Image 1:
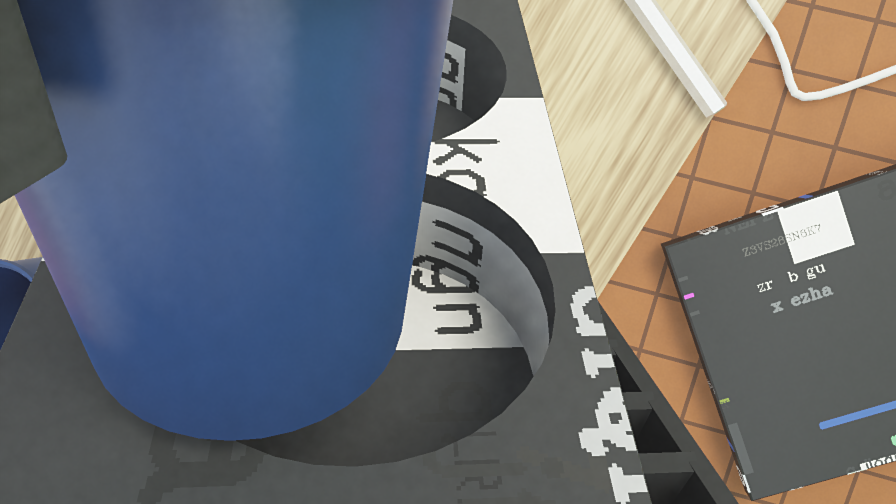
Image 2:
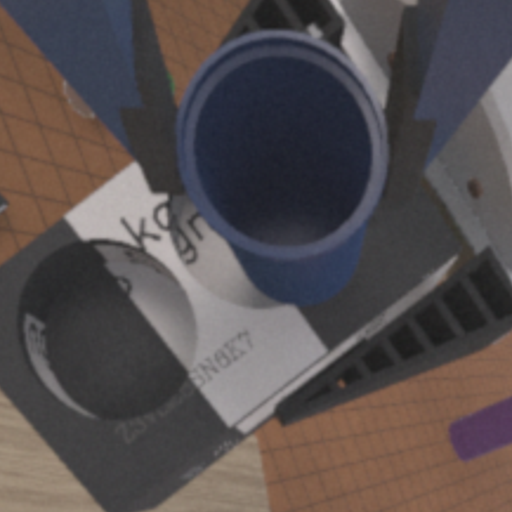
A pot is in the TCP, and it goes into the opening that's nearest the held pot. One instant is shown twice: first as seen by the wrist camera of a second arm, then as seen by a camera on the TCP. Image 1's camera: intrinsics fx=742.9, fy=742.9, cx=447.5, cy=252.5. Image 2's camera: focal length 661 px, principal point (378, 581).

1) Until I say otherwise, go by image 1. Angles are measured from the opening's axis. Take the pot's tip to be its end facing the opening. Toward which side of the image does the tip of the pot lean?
Left

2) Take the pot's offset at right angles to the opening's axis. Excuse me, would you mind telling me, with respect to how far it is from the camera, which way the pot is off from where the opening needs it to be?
Too near the camera

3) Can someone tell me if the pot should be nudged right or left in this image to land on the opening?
It should be nudged right.

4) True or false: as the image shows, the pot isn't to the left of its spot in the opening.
False
